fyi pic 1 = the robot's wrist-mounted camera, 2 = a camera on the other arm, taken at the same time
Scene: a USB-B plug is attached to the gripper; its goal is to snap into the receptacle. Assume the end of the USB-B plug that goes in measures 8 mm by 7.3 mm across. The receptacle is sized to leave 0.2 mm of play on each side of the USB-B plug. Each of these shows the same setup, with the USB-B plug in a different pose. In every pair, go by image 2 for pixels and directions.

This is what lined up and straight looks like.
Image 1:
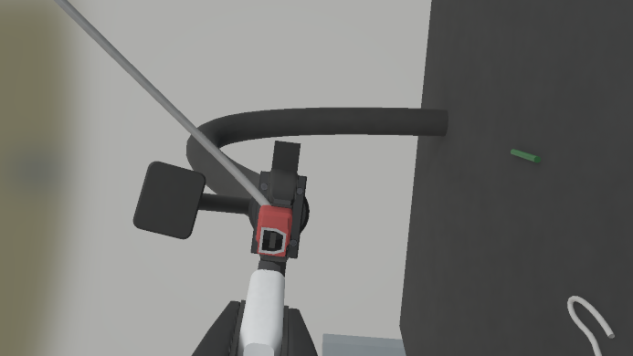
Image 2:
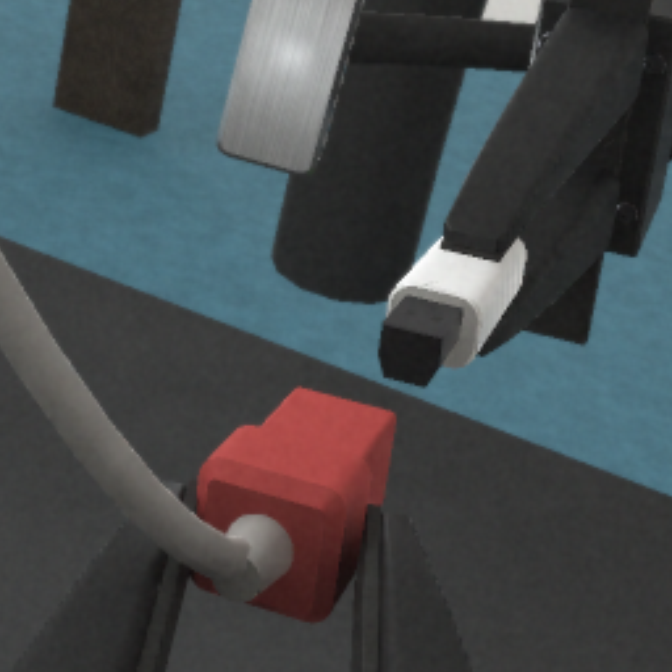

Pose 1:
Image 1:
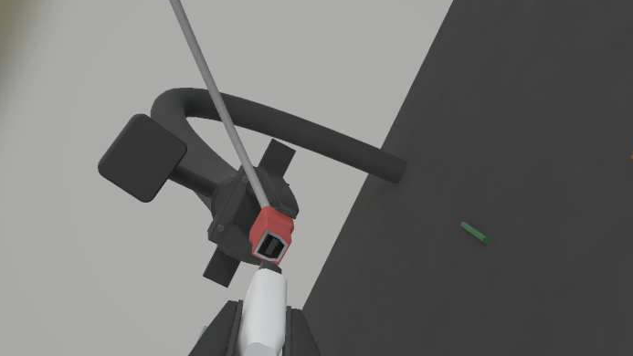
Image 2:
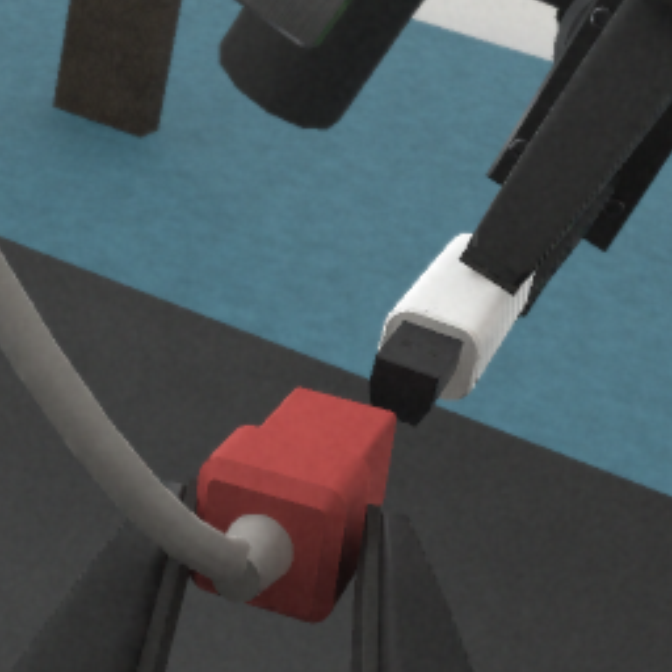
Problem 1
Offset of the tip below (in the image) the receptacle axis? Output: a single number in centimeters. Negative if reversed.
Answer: 0.03
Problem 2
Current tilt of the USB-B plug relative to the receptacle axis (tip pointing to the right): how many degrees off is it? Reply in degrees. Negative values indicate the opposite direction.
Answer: -1
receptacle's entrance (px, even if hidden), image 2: (338, 446)

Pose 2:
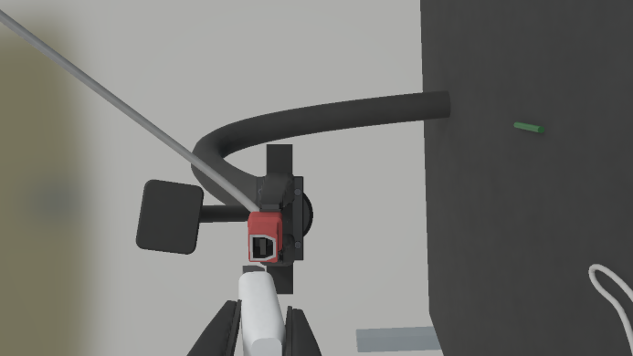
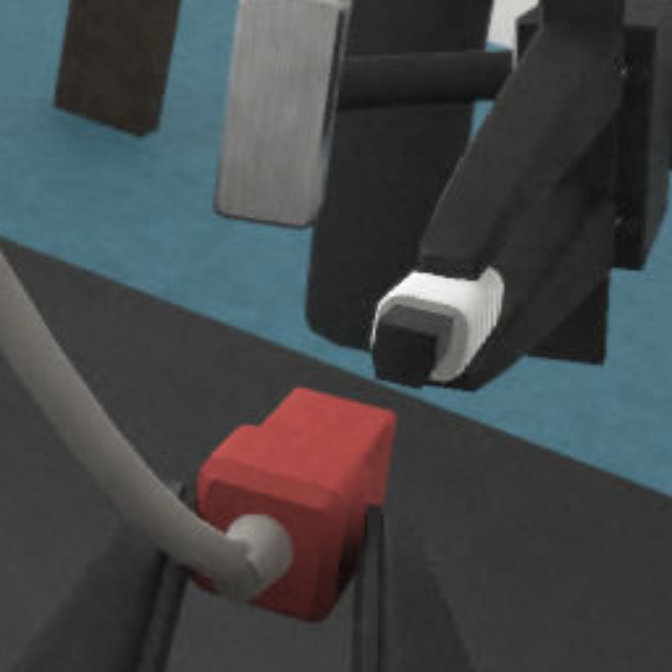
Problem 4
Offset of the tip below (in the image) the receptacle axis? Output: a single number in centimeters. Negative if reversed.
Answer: -0.15
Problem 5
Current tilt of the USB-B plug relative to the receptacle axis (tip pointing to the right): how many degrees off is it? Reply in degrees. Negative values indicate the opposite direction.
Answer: 4
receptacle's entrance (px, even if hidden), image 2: (338, 446)

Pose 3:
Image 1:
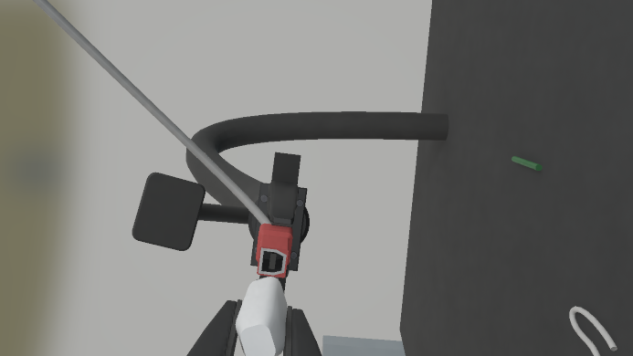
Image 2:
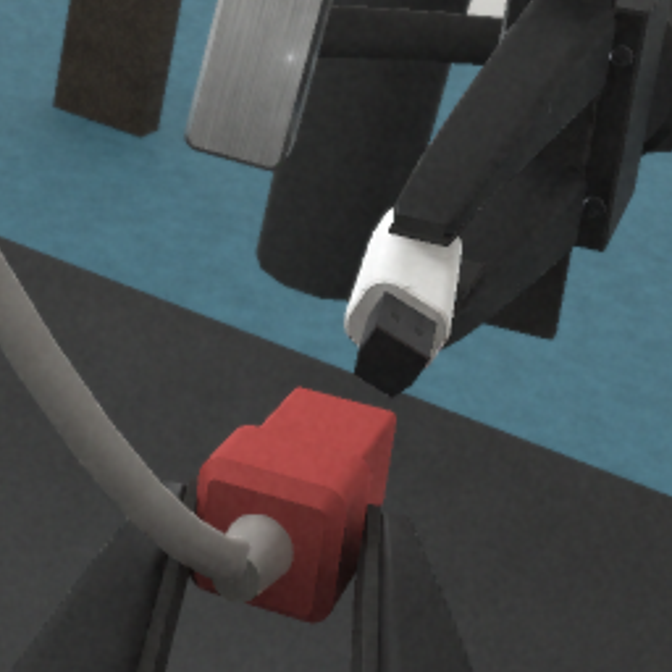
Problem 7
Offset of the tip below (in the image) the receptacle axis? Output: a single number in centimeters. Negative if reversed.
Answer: -0.02
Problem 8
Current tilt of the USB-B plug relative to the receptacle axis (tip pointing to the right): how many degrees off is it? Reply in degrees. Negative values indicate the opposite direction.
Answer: 10
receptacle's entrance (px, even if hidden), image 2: (338, 446)

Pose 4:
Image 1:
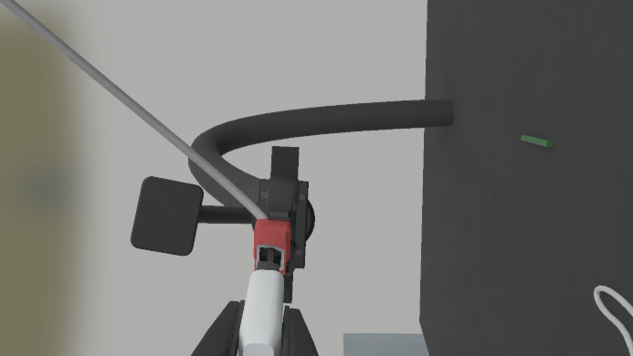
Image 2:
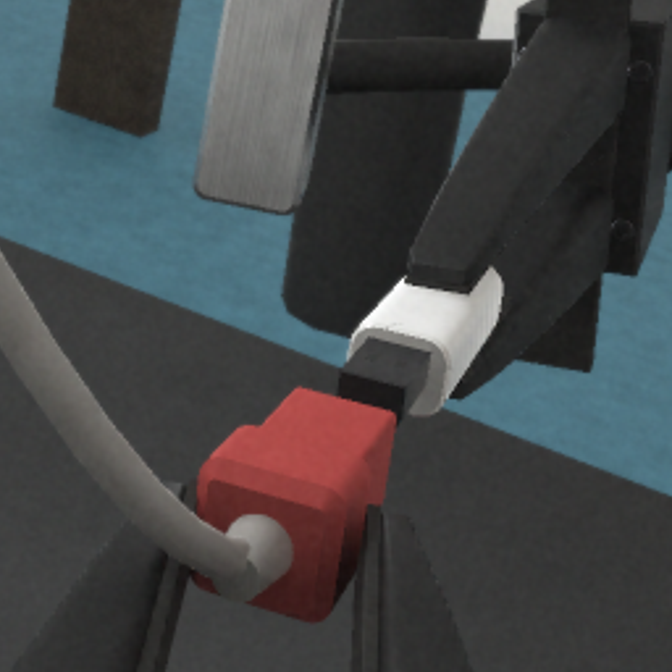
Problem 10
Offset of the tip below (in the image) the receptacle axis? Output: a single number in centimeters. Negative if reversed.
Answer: 0.00
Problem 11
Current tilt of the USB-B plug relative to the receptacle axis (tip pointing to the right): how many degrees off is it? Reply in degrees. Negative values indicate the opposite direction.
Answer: 0
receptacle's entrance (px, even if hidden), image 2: (338, 446)

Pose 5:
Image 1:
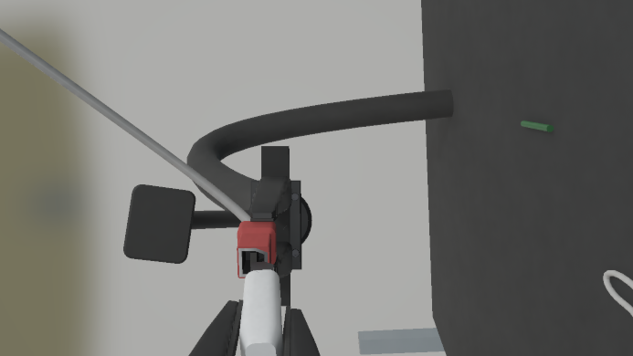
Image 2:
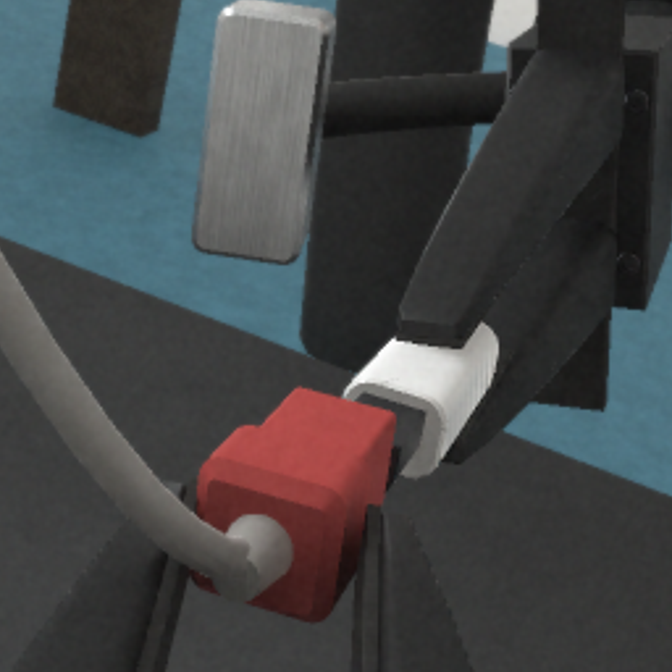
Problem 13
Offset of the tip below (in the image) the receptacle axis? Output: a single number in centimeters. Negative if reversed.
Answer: 0.38
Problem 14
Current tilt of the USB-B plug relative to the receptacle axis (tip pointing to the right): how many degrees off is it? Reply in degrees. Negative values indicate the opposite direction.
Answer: 0
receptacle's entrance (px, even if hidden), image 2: (338, 446)
